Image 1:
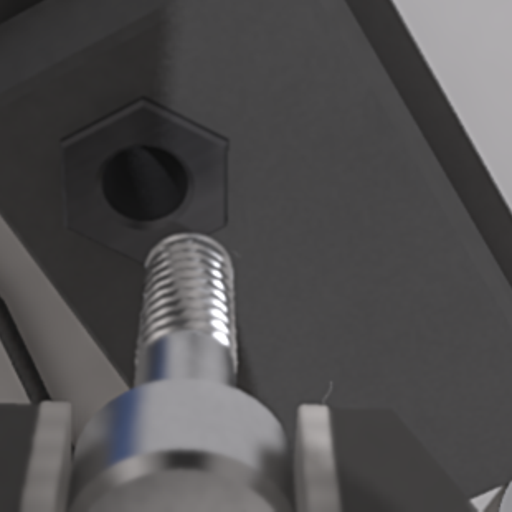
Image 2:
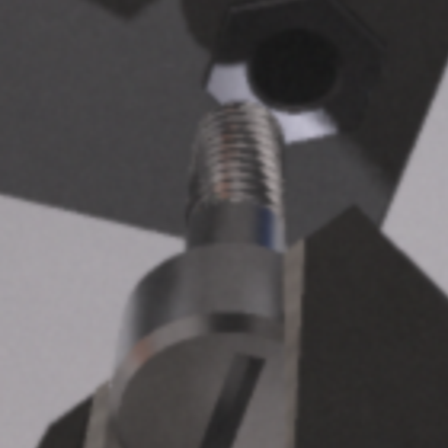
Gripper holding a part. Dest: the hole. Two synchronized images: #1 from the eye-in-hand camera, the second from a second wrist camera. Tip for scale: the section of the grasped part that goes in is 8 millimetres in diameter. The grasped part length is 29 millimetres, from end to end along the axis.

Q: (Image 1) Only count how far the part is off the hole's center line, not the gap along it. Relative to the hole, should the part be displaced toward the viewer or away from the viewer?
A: Toward the viewer
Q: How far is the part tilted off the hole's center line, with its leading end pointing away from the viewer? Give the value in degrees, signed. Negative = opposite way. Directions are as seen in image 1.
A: 0
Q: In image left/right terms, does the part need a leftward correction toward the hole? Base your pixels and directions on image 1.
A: Yes
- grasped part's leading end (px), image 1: (188, 268)
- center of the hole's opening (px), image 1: (144, 187)
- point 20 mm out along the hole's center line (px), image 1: (129, 328)
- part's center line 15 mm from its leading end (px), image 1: (185, 390)
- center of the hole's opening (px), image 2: (295, 71)
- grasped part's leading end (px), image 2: (239, 136)
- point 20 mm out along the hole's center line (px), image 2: (299, 209)
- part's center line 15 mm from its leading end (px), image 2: (234, 256)
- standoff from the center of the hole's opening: 8.9 mm
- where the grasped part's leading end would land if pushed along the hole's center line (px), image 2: (242, 81)
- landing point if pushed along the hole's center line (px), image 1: (190, 211)
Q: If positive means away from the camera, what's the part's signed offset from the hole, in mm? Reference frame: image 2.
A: +1.1 mm
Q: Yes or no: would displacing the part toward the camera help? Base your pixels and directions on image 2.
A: Yes
